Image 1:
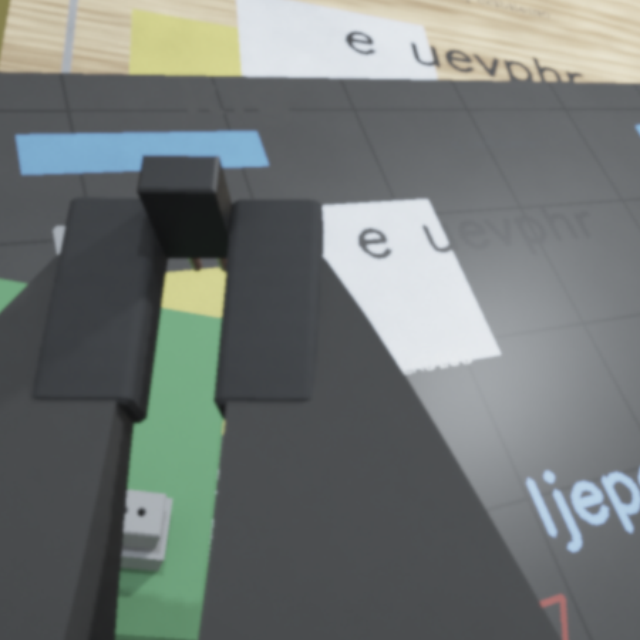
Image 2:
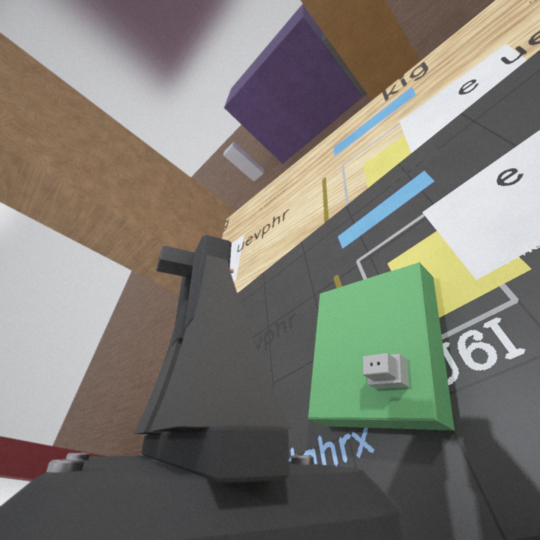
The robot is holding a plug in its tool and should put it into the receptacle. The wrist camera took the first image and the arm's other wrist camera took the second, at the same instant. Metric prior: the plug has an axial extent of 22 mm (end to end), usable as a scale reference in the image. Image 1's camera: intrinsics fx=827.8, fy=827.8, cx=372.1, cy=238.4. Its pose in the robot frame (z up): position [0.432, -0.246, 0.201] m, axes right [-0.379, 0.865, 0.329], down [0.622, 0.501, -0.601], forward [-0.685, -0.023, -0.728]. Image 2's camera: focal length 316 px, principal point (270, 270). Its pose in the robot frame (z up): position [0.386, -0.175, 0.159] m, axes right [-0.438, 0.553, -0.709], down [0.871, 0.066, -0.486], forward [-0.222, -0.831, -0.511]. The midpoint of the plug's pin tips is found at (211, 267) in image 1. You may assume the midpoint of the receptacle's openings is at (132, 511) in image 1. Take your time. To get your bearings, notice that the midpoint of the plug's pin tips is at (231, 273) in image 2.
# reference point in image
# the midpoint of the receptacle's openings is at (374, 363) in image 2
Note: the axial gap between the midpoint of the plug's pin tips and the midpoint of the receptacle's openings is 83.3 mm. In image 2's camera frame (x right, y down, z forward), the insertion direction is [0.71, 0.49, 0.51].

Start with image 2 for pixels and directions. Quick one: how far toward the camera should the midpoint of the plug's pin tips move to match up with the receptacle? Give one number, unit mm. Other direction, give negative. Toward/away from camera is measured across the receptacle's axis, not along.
0
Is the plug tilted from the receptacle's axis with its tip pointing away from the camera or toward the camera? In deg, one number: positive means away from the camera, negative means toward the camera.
-9.0
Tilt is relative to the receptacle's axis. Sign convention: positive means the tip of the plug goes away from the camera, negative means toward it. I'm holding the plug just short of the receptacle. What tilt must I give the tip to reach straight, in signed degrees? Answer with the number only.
9.0
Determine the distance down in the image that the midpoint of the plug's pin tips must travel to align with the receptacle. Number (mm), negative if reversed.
0
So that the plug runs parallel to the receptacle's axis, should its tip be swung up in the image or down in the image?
down
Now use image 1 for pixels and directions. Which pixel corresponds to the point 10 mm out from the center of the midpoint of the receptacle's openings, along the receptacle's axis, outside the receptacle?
(138, 492)
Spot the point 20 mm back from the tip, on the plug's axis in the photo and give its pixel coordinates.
(181, 182)
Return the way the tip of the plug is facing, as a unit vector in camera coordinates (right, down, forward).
[-0.02, 0.47, 0.88]
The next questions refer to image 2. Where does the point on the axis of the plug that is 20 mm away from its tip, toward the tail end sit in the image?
(166, 259)
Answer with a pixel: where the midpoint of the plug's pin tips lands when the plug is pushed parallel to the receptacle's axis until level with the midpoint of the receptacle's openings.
(374, 362)
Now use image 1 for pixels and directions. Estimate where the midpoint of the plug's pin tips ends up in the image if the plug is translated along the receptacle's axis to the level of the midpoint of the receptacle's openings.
(132, 508)
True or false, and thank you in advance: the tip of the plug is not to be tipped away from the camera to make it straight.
True
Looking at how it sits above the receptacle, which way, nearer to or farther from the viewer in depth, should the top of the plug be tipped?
Away from the viewer
